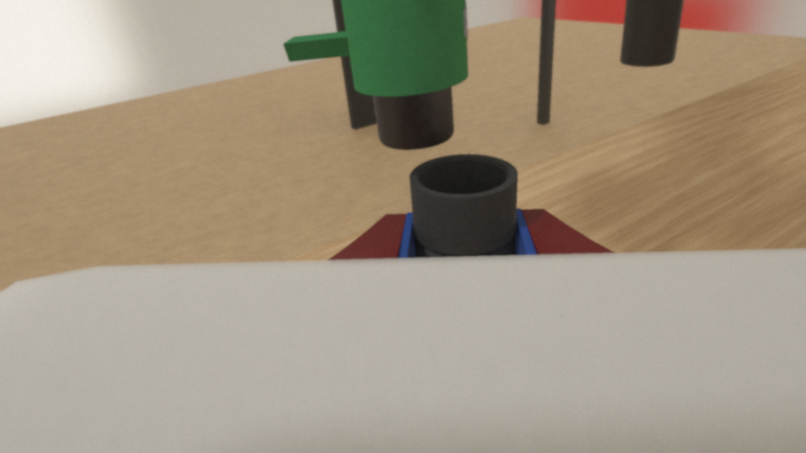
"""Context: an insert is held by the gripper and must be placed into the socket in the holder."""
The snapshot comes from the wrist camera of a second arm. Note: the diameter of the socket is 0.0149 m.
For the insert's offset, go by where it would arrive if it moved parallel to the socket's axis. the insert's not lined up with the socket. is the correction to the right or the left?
to the right

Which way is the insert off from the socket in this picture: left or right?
left

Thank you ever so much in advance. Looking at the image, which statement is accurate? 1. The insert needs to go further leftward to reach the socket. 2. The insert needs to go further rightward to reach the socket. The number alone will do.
2

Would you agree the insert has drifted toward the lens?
No

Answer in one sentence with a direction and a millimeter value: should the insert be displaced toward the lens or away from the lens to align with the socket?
It should be displaced 2.9 mm toward the lens.

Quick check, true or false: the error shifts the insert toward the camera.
False

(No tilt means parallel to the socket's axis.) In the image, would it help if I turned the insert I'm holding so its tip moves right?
No
